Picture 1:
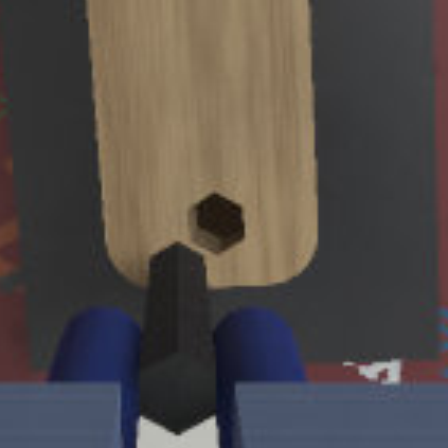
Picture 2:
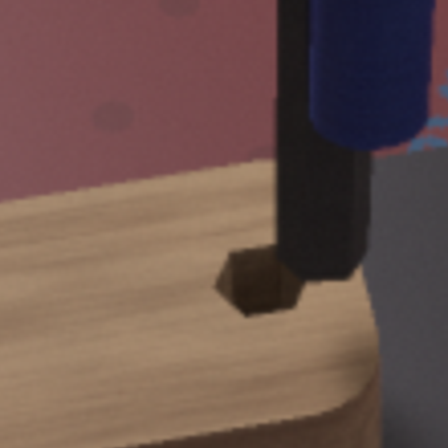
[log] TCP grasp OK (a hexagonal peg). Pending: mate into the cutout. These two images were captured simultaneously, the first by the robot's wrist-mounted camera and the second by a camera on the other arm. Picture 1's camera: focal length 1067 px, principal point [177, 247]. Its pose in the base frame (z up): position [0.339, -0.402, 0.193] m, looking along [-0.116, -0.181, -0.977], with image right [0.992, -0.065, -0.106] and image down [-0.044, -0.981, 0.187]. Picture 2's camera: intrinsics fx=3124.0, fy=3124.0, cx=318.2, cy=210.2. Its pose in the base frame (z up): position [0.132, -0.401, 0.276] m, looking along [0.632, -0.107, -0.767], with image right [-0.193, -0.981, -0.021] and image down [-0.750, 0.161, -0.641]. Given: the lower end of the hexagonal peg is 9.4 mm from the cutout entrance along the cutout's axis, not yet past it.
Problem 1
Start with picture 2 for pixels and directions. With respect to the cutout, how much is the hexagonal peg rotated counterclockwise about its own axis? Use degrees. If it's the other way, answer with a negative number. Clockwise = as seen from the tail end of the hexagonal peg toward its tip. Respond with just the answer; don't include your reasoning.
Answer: -4
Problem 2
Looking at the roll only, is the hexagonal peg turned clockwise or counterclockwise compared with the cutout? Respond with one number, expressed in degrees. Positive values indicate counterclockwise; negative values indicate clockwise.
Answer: -4
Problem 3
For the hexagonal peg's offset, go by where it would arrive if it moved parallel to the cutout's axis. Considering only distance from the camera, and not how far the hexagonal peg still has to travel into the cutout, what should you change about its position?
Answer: Move it farther from the camera
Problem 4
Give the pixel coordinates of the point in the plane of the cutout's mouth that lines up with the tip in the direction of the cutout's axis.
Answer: [323, 312]
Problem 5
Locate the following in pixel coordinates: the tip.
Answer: [321, 252]
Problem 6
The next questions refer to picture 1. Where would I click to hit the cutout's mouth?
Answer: [215, 224]
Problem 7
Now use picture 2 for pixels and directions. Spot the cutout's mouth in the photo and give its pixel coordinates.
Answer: [261, 280]
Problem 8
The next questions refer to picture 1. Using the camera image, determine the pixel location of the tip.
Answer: [177, 271]
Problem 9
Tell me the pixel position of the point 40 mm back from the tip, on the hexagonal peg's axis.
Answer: [177, 365]
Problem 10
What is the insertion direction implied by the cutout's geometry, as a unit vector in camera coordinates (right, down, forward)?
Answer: [0.11, -0.19, 0.98]
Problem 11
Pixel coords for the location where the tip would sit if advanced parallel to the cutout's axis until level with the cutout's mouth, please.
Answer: [184, 258]
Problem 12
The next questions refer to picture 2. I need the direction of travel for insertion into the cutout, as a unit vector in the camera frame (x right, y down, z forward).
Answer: [0.02, 0.64, 0.77]
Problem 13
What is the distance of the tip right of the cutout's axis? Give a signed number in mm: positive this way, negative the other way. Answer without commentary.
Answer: 6
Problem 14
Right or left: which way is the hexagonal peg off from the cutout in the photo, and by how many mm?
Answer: Right, 6 mm
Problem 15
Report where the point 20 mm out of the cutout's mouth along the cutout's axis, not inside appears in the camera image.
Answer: [254, 149]
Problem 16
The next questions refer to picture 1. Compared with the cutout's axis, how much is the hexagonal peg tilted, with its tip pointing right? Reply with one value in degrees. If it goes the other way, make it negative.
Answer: -6
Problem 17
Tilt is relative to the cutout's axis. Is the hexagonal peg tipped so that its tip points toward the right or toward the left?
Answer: Its tip points toward the left.
